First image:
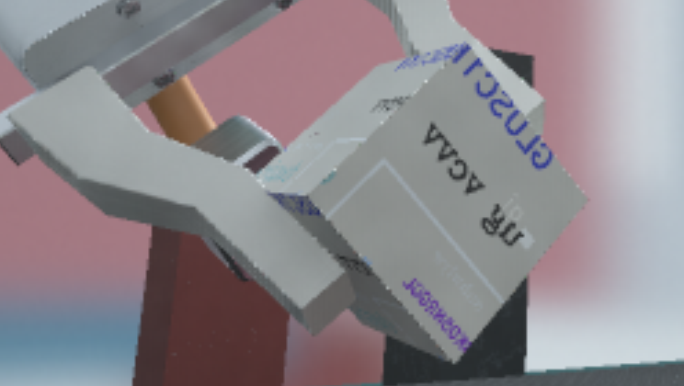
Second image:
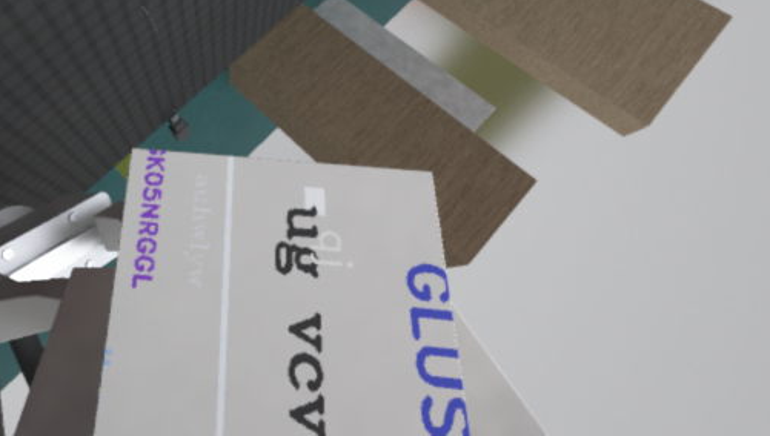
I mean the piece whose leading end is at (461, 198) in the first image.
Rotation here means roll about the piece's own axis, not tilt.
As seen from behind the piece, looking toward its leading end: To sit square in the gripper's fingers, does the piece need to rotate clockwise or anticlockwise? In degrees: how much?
anticlockwise, 5 degrees

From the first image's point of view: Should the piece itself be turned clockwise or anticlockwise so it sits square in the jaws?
clockwise

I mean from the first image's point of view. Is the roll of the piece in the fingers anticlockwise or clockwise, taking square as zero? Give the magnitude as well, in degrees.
anticlockwise, 5 degrees

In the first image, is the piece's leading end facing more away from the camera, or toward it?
toward

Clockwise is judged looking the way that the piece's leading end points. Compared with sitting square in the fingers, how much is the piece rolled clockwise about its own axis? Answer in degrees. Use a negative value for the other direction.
5
